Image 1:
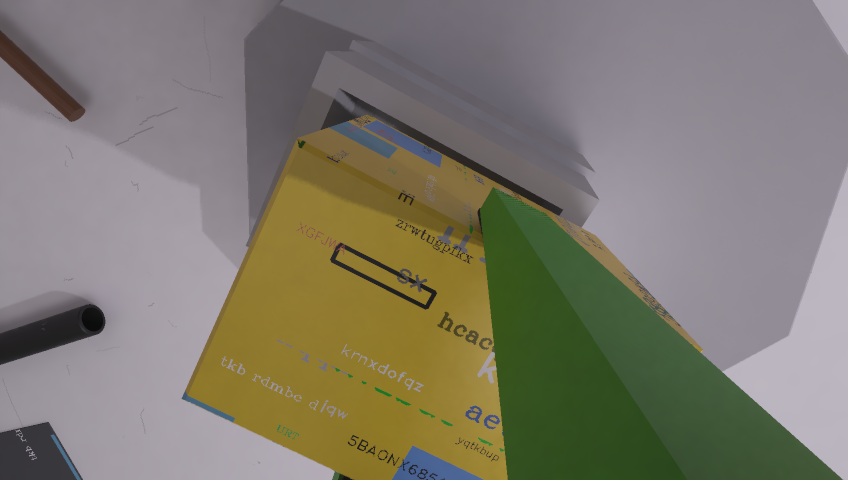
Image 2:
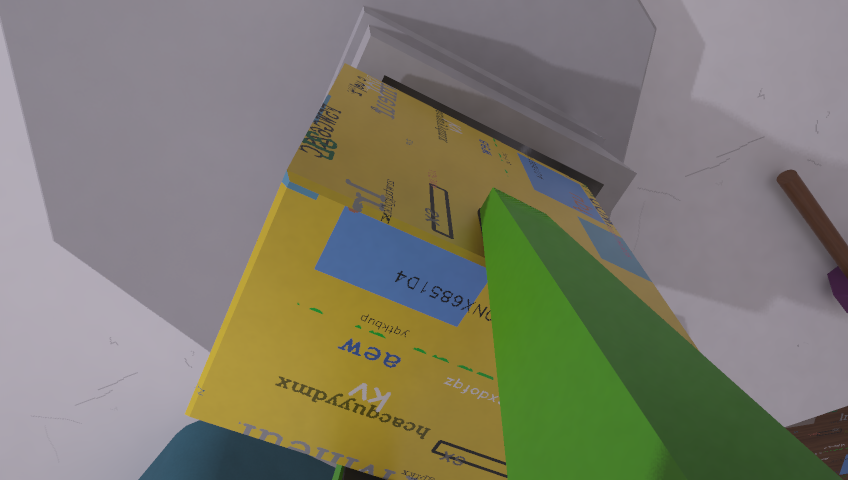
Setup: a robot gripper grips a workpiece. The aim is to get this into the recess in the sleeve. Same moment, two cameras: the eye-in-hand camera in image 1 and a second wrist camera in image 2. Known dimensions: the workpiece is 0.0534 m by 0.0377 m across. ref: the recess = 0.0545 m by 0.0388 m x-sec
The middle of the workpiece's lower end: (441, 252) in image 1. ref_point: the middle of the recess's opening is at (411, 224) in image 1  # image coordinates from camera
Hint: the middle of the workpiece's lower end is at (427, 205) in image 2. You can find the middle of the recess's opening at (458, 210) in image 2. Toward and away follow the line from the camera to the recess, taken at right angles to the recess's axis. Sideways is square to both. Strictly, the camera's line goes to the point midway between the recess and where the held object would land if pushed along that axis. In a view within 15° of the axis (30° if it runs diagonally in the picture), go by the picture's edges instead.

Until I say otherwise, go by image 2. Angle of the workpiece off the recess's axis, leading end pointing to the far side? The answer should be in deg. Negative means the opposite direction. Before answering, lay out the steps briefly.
Leading end at (427, 205)
50 mm back along its center line: (435, 372)
If it were straight, that would be at (471, 355)
The difference has a component of 6.4 px to the far side
At about 6.17 px/mm, that's 6.4 / 6.17 = 1.0 mm
Its tail end leans asin(1.0 / 50) = 1° that way, so its leading end points to the near side
Answer: -1
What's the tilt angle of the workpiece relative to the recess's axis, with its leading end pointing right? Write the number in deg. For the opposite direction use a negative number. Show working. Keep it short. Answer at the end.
Leading end at (427, 205)
50 mm back along its center line: (435, 372)
If it were straight, that would be at (471, 355)
The difference has a component of 40.2 px left
At about 7.79 px/mm, that's 40.2 / 7.79 = 5.2 mm
Its tail end leans asin(5.2 / 50) = 6° that way, so its leading end points right
Answer: 6
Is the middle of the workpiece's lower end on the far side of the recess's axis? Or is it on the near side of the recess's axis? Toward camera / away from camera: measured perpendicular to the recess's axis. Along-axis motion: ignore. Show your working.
Image 2: leading end at (427, 205), recess at (458, 210)
Image 1: leading end at (441, 252), recess at (411, 224)
Let g be the gap along the axis, d the offset away from image 2's camera, and s the offset to the right in image 2
s ≈ -5.8 mm
In image 2 it looks -3.6 mm out along the axis: 0.42 g + 0.9 d + 0.05 s = -3.6
In image 1 it looks 2.0 mm out along the axis: 0.34 g - 0.64 d + 0.69 s = 2.0
Solving: g = 5.7 mm, d = -6.3 mm
Answer: near side
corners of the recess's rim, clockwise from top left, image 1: (338, 87), (563, 209), (475, 345), (273, 237)
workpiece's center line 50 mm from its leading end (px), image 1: (431, 366)
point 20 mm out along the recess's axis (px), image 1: (393, 255)
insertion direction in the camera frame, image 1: [0.15, -0.32, 0.94]
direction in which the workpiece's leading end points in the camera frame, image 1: [0.05, -0.27, 0.96]
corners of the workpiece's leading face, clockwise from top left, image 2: (347, 67), (580, 185), (490, 312), (279, 224)
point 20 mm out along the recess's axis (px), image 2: (475, 251)
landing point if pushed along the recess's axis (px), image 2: (424, 194)
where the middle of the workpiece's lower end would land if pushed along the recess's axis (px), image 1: (444, 243)
